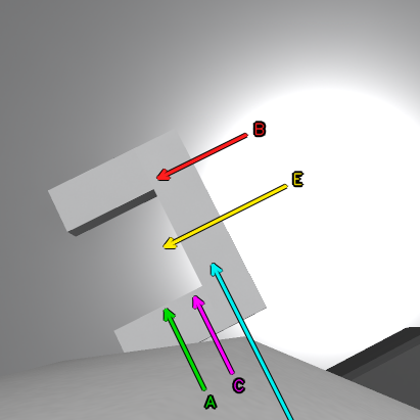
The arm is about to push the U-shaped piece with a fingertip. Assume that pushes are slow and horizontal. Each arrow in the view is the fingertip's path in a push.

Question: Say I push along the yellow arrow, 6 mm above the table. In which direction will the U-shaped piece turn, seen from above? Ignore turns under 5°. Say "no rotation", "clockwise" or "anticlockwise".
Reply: no rotation
